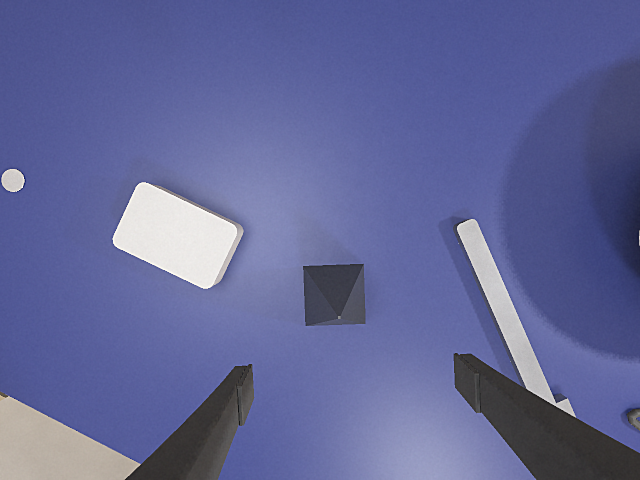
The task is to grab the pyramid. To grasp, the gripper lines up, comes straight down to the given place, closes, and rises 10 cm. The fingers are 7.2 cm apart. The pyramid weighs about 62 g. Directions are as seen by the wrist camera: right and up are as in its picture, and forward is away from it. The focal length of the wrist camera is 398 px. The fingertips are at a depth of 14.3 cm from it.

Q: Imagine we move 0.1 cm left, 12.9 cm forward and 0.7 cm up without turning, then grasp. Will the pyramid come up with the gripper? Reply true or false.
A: true
